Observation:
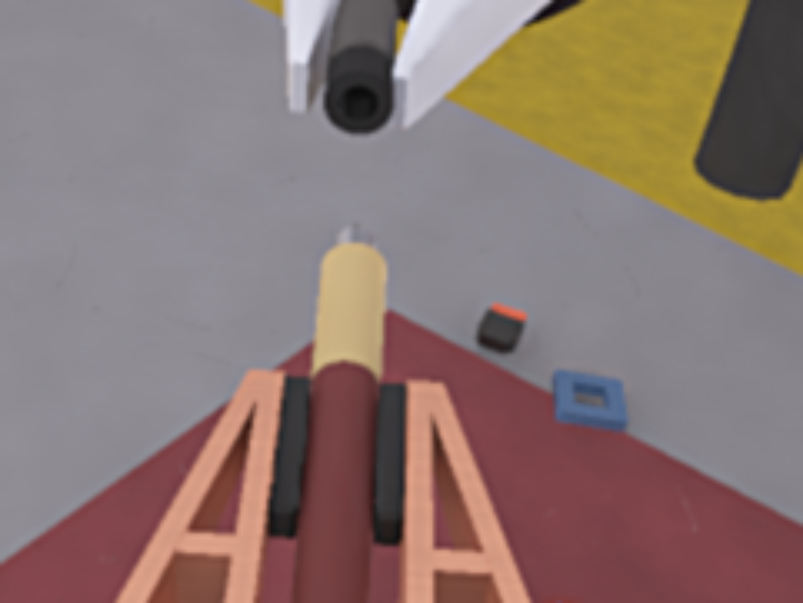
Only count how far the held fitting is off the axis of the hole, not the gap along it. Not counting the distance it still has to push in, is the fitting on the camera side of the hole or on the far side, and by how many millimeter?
On the far side, 0.8 mm.
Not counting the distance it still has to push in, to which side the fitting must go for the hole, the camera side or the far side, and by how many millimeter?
To the camera side, 0.8 mm.
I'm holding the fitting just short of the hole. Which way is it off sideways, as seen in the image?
Right.
